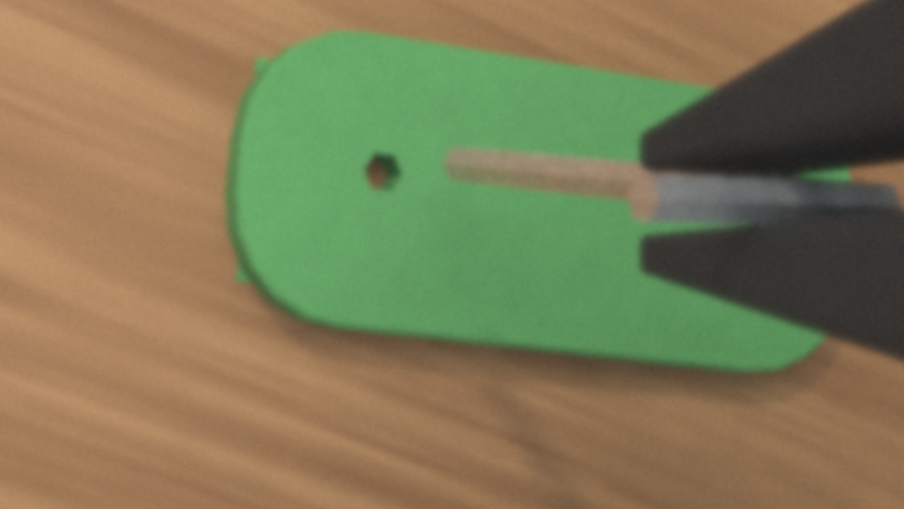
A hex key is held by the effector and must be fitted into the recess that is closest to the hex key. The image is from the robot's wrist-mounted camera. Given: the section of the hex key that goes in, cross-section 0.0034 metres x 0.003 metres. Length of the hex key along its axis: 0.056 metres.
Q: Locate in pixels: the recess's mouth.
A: (383, 172)
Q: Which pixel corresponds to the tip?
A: (457, 163)
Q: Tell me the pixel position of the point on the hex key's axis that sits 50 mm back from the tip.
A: (826, 200)
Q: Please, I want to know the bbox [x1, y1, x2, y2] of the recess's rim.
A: [364, 152, 401, 191]
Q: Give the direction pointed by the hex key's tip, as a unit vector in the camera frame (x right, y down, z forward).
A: [-0.48, -0.12, 0.87]
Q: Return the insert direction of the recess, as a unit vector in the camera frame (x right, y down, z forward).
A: [-0.38, 0.00, 0.92]
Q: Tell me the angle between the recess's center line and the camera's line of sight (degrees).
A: 24°
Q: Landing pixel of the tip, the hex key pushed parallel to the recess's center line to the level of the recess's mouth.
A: (382, 177)
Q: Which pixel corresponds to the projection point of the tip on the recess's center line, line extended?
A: (458, 158)
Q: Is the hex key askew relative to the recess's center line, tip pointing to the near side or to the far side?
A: near side
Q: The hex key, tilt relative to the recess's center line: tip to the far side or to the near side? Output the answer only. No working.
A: near side
